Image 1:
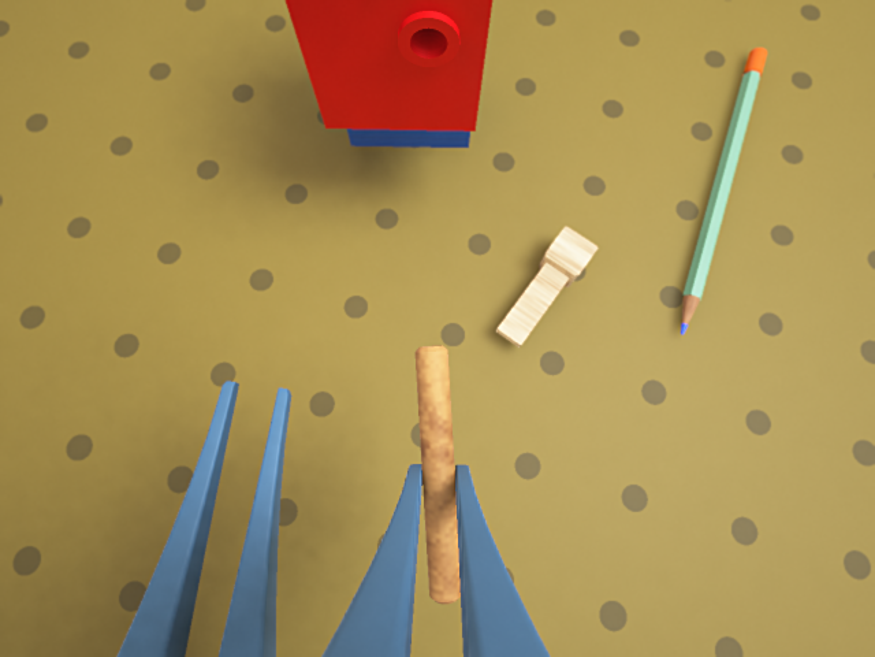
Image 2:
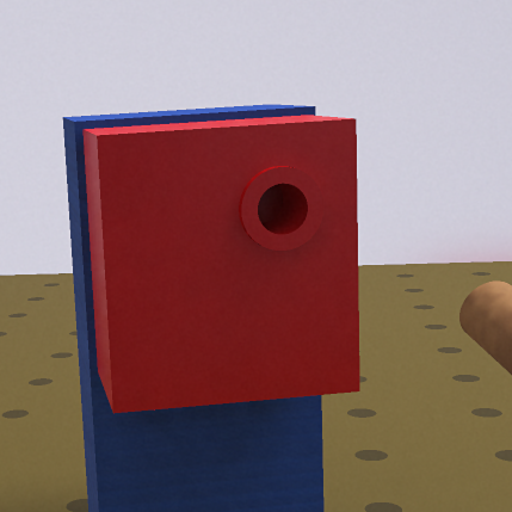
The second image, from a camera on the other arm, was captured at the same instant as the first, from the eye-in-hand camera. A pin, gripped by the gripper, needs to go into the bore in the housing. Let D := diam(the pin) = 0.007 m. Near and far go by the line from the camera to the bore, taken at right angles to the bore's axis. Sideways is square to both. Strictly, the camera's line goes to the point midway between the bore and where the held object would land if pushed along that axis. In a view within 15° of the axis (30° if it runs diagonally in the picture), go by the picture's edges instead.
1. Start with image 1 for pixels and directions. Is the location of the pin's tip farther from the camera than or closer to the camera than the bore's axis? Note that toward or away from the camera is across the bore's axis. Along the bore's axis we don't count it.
farther
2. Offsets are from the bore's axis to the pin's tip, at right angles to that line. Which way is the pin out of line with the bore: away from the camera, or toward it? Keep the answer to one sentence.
It is out of line away from the camera.
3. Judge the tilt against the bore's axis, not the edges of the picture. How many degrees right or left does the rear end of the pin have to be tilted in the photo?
4.5° left.
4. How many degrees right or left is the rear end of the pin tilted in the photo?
4.5° right.
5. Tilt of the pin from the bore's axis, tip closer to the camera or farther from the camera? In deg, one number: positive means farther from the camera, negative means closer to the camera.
-14.6
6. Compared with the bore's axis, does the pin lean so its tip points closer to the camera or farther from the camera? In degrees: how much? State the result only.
closer, 14.6 degrees
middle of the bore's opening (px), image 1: (428, 43)
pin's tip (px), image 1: (431, 346)
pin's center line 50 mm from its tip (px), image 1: (444, 580)
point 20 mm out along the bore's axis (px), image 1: (427, 113)
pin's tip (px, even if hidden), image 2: (484, 306)
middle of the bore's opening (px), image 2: (282, 209)
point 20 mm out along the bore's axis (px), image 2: (316, 222)
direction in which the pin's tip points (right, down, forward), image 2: [-0.19, -0.41, 0.89]
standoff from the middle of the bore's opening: 75.8 mm
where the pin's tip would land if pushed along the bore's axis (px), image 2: (292, 222)
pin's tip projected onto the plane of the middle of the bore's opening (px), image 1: (435, 52)
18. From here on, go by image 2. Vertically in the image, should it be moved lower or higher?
Higher
